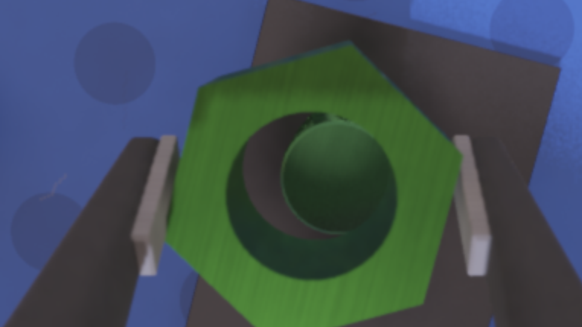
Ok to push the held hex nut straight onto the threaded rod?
Not yet. Move the held hex nut 3 mm to the right and 7 mm toward the bottom of the picture. Then slide it straight on.
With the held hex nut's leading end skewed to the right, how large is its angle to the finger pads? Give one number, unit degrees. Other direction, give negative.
0
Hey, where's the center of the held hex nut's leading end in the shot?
[316, 168]
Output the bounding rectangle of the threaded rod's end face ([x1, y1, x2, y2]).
[283, 125, 391, 231]
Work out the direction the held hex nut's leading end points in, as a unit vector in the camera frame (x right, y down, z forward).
[0.00, -0.08, 1.00]
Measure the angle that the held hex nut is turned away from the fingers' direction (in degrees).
29°
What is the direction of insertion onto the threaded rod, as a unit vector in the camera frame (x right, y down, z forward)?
[0.03, -0.07, 1.00]
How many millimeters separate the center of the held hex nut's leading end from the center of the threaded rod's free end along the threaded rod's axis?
Hard to tell when looking along the axis: roughly 12 to 29 mm. A side view would settle it.
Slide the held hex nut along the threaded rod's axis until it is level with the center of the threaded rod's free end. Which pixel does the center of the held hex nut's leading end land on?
[323, 145]
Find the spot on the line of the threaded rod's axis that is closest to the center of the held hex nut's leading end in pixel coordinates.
[332, 207]
